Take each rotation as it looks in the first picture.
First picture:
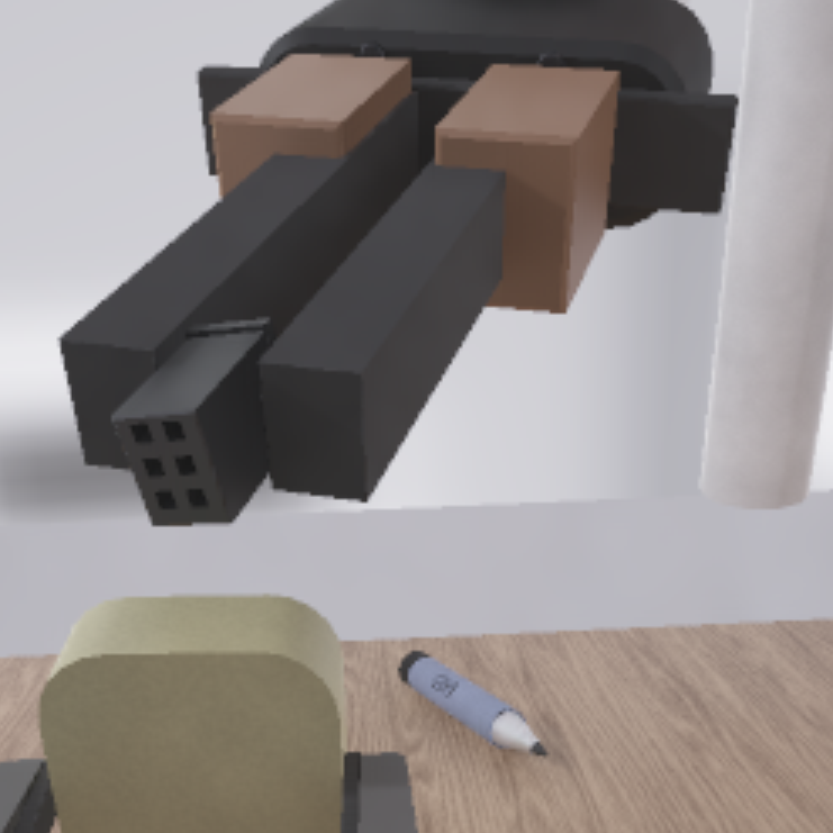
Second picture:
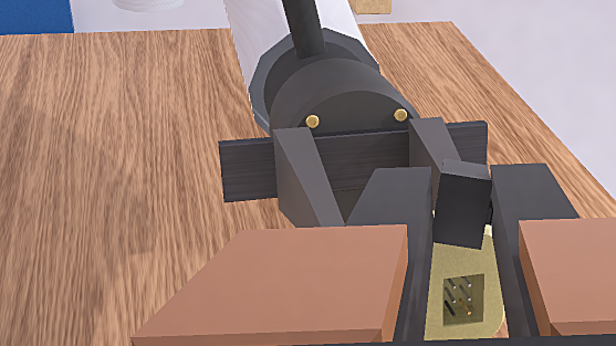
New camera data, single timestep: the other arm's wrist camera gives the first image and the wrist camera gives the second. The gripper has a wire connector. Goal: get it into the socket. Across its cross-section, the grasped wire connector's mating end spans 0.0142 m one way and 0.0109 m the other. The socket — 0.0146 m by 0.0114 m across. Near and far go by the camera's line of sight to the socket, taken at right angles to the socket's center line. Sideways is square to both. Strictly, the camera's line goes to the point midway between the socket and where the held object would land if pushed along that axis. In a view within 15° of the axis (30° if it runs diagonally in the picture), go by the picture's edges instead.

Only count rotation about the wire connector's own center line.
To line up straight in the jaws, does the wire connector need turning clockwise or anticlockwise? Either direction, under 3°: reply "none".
clockwise
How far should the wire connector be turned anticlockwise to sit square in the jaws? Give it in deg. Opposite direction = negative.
-11
